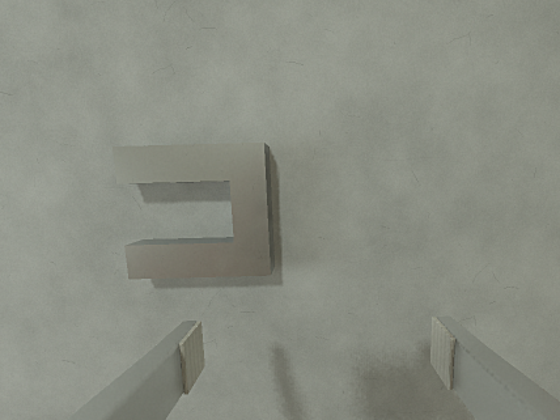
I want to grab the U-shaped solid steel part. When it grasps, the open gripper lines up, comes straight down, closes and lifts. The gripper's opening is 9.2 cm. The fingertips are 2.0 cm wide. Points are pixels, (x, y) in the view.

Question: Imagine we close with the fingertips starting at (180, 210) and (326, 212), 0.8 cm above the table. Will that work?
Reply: Yes.
